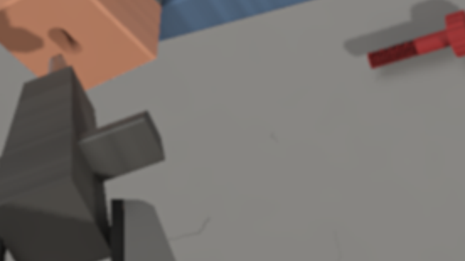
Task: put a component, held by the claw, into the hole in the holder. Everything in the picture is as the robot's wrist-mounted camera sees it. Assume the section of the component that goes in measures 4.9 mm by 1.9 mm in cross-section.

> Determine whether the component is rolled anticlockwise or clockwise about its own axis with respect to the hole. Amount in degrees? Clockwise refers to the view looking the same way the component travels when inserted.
13 degrees clockwise

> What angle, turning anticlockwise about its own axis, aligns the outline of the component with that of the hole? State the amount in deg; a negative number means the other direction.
13

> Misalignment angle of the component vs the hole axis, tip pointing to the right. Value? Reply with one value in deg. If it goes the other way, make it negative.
-2

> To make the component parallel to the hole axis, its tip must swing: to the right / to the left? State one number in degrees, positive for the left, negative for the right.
-2

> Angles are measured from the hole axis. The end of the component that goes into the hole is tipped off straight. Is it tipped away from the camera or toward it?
away

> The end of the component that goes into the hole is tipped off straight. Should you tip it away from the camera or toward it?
toward

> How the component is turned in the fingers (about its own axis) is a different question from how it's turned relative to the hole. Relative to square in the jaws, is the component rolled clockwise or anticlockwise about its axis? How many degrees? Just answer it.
24 degrees anticlockwise

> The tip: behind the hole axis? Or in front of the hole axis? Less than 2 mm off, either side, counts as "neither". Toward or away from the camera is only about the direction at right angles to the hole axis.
neither
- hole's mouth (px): (64, 41)
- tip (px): (62, 60)
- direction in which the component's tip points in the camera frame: [0.02, -0.58, 0.81]
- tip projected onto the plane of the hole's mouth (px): (65, 39)
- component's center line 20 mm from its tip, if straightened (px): (44, 186)
